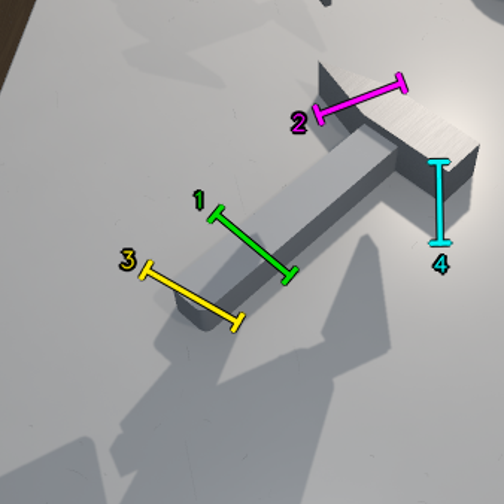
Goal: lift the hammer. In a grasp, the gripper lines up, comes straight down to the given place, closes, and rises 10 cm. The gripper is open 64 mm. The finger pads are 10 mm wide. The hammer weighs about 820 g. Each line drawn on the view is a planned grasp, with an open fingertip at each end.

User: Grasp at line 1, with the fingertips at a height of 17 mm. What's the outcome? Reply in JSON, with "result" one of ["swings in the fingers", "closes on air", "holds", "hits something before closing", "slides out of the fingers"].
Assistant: {"result": "swings in the fingers"}
